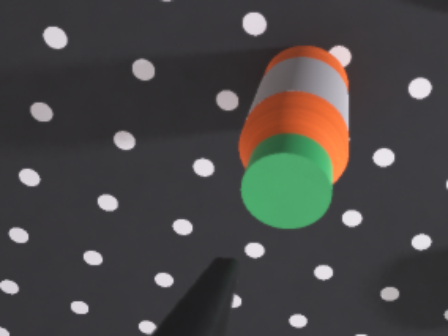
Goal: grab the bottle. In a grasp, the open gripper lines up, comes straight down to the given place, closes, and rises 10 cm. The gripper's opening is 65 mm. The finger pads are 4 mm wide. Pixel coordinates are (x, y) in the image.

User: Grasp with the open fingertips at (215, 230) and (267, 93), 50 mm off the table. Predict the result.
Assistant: A finger hits the bottle on the way in.
